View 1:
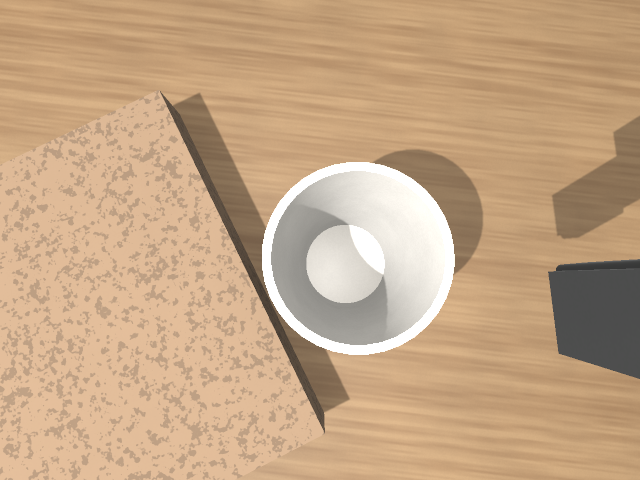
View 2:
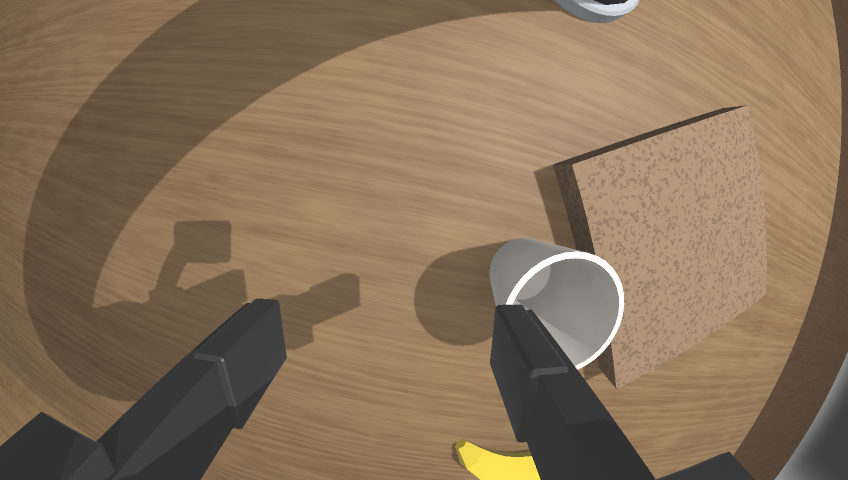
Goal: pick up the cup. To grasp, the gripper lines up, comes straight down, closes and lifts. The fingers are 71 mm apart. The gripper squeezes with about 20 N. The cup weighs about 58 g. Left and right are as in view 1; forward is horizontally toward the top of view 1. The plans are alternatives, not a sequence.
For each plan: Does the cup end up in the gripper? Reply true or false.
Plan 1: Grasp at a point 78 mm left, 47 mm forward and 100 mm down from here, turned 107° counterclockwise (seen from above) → false
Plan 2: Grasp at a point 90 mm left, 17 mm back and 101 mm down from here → false
